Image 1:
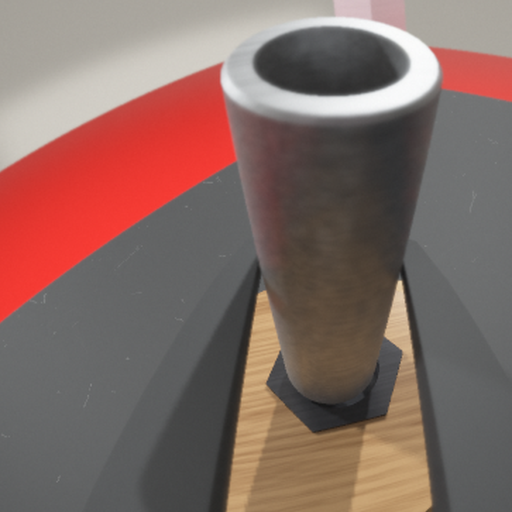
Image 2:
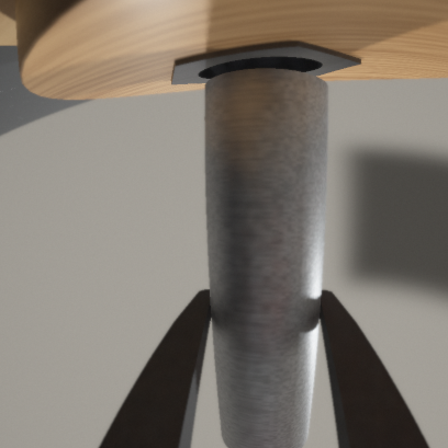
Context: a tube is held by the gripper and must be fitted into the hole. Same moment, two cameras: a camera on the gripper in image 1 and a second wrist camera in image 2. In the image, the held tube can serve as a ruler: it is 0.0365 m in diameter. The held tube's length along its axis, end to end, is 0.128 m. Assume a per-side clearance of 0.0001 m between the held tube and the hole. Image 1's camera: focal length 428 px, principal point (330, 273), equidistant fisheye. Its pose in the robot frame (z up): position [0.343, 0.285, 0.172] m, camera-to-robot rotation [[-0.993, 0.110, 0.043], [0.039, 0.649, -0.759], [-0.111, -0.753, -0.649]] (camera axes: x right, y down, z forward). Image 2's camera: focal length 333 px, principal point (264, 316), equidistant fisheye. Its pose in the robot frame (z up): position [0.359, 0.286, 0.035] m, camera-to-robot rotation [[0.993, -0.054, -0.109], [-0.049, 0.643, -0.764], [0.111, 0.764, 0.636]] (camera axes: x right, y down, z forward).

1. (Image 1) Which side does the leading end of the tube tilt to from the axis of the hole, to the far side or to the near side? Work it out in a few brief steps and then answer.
If it were straight, the tube would be seen about 31° from end-on
It's seen about 22° from end-on
Its back end leans 31 - 22 = 9° to the near side, so its leading end points to the far side
Answer: Far side

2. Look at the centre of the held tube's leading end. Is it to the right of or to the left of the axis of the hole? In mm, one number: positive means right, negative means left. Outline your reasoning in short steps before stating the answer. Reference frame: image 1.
Leading end at (330, 360), hole at (335, 367)
Gap along the axis ≈ 5.8 mm
Pushed straight in, it lands at (331, 367)
Its miss has a component of 3.2 px left
Scale that way ≈ 2.42 px/mm
Offset = 3.2 / 2.42 = 1.3 mm
Answer: -1.3

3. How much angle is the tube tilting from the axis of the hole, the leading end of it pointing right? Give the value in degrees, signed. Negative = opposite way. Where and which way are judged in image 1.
-4
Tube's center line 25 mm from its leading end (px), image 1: (330, 334)
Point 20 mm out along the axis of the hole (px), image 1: (331, 341)
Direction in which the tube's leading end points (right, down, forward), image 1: [0.00, 0.55, 0.83]
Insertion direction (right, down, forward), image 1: [0.08, 0.67, 0.74]
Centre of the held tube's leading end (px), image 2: (266, 86)
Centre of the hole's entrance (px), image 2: (260, 69)
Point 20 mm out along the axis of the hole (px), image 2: (265, 130)
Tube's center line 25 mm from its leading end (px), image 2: (266, 165)
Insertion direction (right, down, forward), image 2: [-0.08, -0.84, -0.54]
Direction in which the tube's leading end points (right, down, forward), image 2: [0.00, -0.91, -0.41]
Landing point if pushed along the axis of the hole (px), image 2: (264, 68)

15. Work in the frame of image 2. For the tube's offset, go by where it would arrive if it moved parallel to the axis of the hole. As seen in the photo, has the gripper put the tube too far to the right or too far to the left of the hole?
It has put it too far to the right.
